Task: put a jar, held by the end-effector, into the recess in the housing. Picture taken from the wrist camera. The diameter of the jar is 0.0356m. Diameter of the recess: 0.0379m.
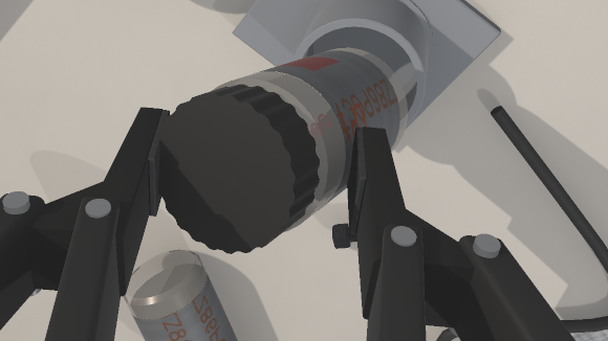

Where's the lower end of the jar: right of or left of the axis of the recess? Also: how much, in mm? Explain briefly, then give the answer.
Leading end at (350, 106), recess at (356, 82)
Gap along the axis ≈ 18.0 mm
Pushed straight in, it lands at (358, 81)
Its miss has a component of 1.5 px right
Scale that way ≈ 3.17 px/mm
Offset = 1.5 / 3.17 = 0.5 mm
Answer: right, 0.5 mm
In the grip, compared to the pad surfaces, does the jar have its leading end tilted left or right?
right
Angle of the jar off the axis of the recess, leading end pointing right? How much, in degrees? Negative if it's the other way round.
+17
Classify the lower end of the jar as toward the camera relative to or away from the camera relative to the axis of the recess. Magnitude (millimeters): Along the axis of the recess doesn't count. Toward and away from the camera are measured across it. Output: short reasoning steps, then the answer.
Leading end at (350, 106), recess at (356, 82)
Gap along the axis ≈ 18.0 mm
Pushed straight in, it lands at (358, 81)
Its miss has a component of 1.2 px toward the camera
Scale that way ≈ 2.85 px/mm
Offset = 1.2 / 2.85 = 0.4 mm
Answer: toward, 0.4 mm
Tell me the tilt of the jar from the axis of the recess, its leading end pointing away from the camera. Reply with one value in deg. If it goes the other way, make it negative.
+10
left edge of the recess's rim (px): (299, 66)
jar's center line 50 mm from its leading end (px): (274, 146)
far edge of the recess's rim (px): (341, 132)
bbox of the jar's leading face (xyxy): [302, 54, 402, 158]
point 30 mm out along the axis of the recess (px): (343, 126)
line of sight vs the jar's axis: 24°
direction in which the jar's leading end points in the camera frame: [0.46, -0.14, 0.87]
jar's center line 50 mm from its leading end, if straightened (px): (323, 199)
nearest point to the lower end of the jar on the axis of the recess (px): (349, 107)
